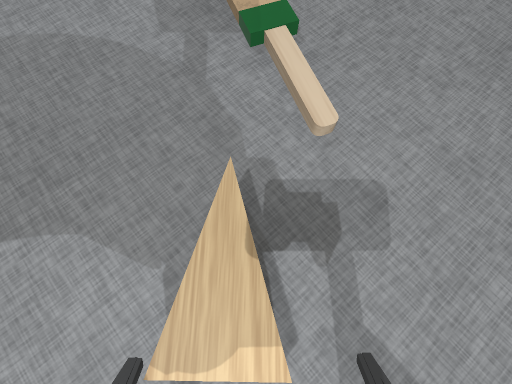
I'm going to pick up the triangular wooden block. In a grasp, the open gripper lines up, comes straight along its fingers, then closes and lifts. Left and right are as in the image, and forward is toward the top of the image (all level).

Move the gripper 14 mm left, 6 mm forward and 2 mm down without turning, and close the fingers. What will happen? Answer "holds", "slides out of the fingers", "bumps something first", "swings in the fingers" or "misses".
holds

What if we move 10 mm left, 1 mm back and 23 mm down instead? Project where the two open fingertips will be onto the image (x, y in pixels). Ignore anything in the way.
(138, 355) and (320, 351)

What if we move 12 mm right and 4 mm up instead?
(170, 362) and (389, 358)
